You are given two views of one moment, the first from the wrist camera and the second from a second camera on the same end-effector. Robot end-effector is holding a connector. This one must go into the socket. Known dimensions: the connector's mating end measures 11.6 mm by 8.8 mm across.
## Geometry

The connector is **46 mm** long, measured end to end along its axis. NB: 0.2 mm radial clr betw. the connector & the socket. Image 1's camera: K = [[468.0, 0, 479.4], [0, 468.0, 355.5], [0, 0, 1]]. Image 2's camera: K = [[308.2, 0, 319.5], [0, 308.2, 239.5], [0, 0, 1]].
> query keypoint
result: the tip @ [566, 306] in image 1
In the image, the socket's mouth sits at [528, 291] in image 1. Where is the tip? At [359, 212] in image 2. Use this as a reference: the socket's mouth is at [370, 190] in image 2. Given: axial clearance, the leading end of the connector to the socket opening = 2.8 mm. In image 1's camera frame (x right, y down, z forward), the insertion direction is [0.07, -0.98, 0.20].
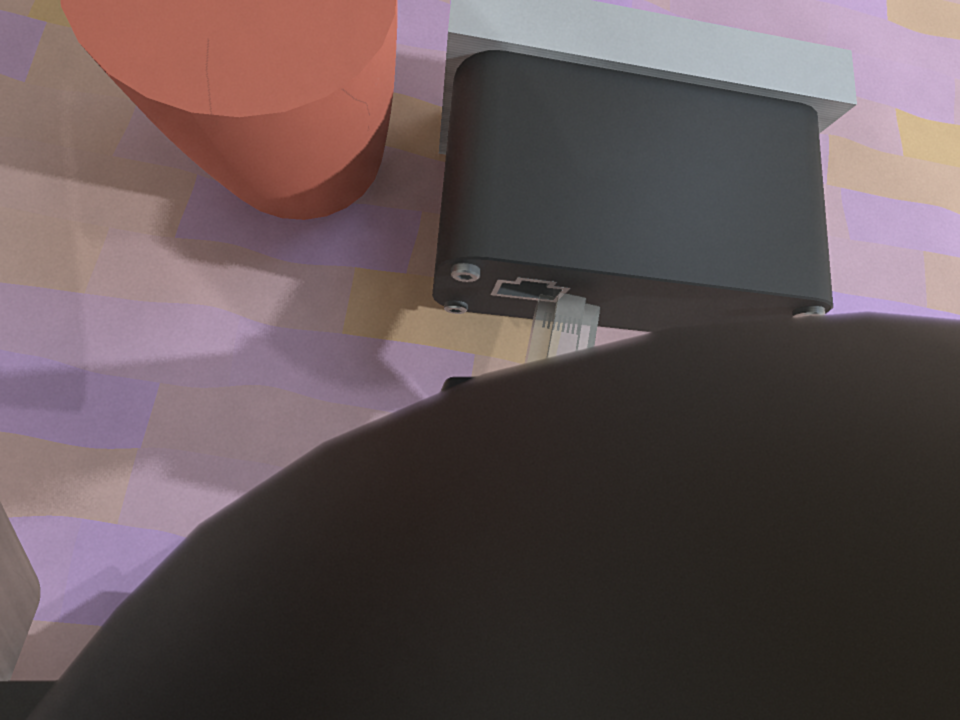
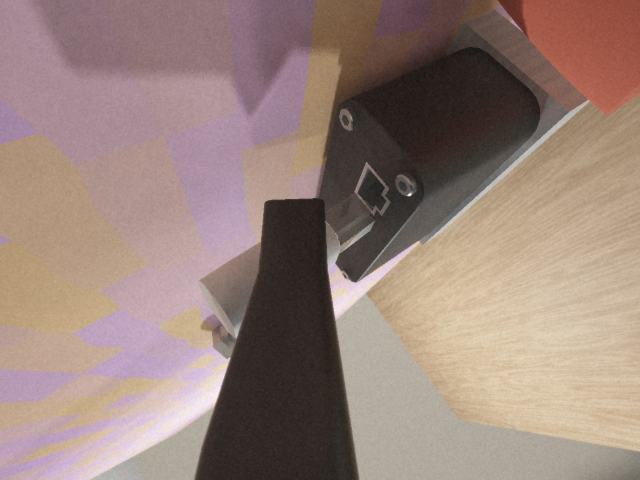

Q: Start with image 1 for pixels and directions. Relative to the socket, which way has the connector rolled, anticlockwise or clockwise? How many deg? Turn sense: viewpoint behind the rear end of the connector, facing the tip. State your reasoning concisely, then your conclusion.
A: Across its tip, its midline runs from [537, 300] to [595, 312]
Matched to the socket, that would run from [538, 299] to [594, 314]
So it's rolled about 7° anticlockwise
Answer: Anticlockwise, 7°
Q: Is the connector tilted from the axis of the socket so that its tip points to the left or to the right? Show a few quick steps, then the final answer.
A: Tip at [566, 306]
10 mm back along its center line: [558, 353]
If it were straight, that would be at [564, 356]
The difference has a component of 6.6 px to the left
At about 5.3 px/mm, that's 6.6 / 5.3 = 1.2 mm
Its rear end leans asin(1.2 / 10) = 7° that way, so its tip points to the right
Answer: Right
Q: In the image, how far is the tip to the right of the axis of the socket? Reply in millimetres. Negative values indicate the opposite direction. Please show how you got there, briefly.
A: Tip at [566, 306], socket at [528, 291]
Gap along the axis ≈ 2.8 mm
Pushed straight in, it lands at [567, 293]
Its miss has a component of 38.4 px to the right
Scale that way ≈ 5.08 px/mm
Offset = 38.4 / 5.08 = 7.6 mm
Answer: +7.6
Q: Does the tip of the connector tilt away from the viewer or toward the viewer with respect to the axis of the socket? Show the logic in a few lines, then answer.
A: Tip at [566, 306]
10 mm back along its center line: [558, 353]
If it were straight, that would be at [564, 356]
The difference has a component of 1.6 px toward the viewer
At about 1.13 px/mm, that's 1.6 / 1.13 = 1.4 mm
Its rear end leans asin(1.4 / 10) = 8° that way, so its tip points away from the viewer
Answer: Away
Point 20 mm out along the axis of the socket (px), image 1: [523, 391]
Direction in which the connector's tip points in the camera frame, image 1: [0.21, -0.92, 0.32]
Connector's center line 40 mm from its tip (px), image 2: [240, 294]
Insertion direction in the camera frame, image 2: [0.82, -0.49, 0.31]
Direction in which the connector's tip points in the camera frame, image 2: [0.72, -0.50, 0.48]
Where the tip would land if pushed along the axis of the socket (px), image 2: [366, 208]
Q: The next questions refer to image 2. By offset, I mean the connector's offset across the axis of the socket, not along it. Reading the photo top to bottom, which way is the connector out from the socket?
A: Toward the bottom
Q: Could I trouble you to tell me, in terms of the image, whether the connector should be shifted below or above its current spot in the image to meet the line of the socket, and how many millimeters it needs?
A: Above, 3.8 mm
